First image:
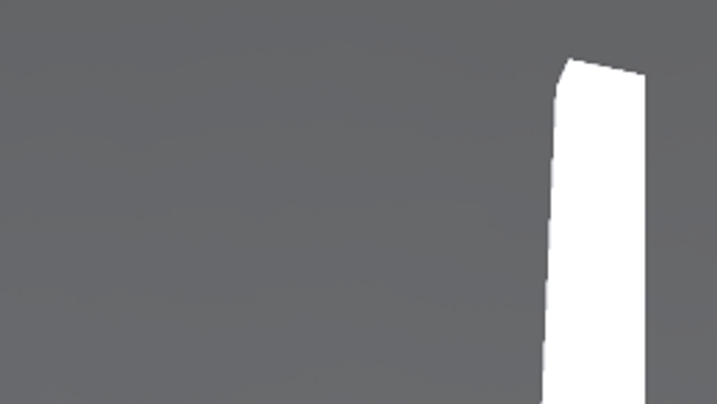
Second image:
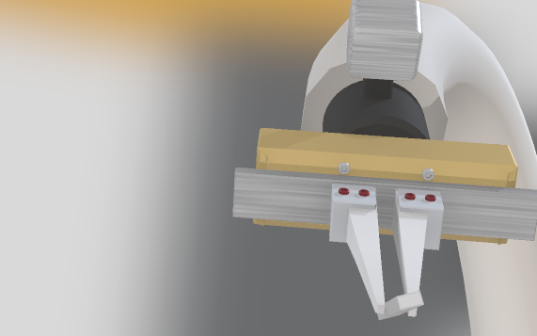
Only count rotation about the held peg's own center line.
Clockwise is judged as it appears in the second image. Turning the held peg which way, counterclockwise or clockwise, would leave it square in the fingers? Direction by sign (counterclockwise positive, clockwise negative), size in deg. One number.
-19
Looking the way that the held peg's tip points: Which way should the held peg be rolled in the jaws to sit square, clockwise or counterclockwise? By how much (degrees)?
counterclockwise, 19°
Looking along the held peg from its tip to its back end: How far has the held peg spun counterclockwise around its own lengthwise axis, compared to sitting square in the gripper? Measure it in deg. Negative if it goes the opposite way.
+19
